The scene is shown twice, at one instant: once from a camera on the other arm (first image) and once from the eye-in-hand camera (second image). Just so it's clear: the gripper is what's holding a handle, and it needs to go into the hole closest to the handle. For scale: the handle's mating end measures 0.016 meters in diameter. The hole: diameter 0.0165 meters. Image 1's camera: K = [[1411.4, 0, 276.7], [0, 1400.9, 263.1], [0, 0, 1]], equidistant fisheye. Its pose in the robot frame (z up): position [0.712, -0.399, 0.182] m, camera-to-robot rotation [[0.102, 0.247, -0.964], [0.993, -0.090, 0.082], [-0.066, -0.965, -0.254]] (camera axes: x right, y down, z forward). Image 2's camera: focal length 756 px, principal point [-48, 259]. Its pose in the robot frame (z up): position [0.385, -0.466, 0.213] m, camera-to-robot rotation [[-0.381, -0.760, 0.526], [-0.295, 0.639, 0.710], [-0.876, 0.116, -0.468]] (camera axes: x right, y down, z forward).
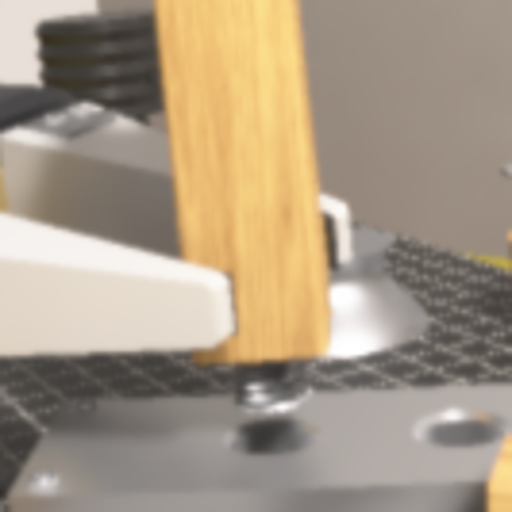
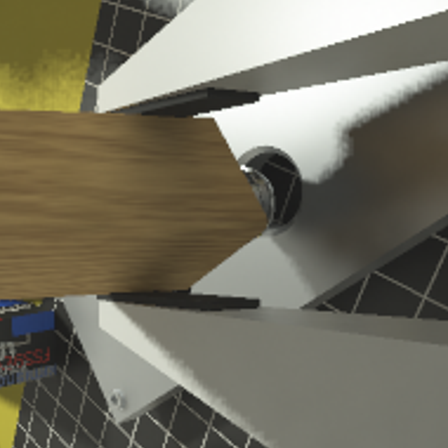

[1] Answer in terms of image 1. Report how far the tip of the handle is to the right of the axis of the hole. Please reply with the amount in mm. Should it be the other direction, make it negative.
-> 0.5
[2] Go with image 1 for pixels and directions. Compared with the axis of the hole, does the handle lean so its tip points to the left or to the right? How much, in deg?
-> Right, 2.1°
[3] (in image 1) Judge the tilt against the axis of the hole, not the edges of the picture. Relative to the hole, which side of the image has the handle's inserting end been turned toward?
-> Right
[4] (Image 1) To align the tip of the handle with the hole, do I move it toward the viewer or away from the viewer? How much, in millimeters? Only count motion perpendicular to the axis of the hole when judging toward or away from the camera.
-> Toward, 2.6 mm
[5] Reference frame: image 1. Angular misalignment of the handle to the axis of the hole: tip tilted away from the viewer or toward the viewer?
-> Away
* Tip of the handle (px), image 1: [272, 397]
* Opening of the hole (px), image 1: [272, 436]
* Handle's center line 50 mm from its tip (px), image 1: [244, 153]
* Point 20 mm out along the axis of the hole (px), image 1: [265, 340]
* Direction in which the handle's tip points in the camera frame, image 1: [0.10, 0.94, 0.32]
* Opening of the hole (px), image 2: [263, 191]
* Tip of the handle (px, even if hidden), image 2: [245, 205]
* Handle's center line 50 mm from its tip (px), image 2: [43, 207]
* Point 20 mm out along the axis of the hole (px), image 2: [195, 198]
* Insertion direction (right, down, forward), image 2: [0.88, -0.12, 0.47]
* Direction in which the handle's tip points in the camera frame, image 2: [0.89, -0.04, 0.46]
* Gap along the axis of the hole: 7.2 mm
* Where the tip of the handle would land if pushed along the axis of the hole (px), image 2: [268, 202]
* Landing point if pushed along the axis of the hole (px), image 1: [274, 431]
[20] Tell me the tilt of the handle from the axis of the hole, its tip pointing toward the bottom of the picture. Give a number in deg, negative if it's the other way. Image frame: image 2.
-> 4.4
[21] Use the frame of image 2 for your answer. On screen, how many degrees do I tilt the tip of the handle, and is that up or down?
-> 4.4°, up
